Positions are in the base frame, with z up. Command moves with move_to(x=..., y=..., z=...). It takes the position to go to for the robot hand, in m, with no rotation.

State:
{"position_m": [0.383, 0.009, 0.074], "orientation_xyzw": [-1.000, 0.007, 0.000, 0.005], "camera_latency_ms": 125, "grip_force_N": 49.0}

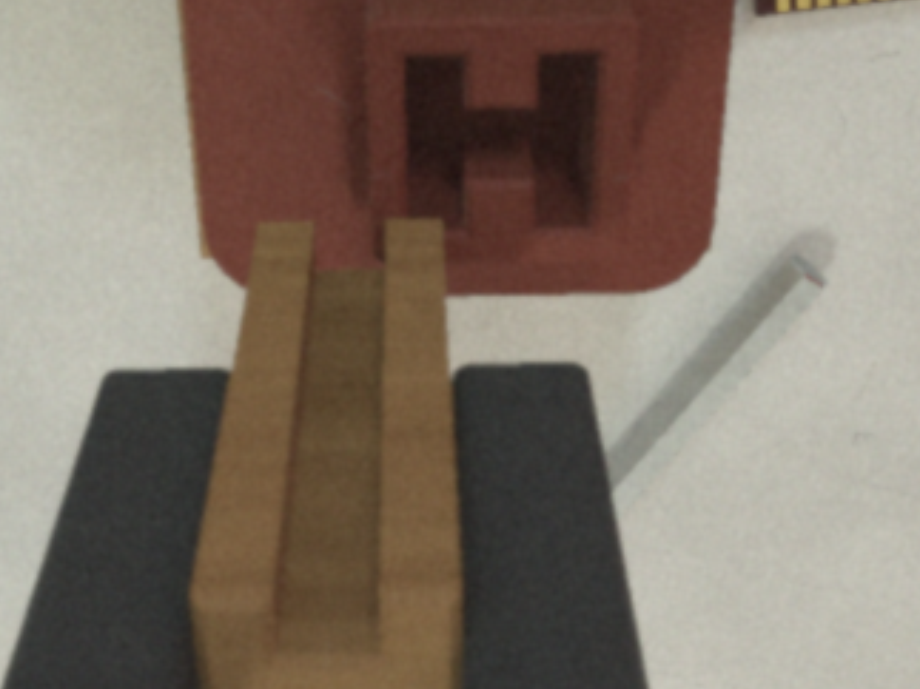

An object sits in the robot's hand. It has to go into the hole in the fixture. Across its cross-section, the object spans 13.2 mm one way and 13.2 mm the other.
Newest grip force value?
49.0 N
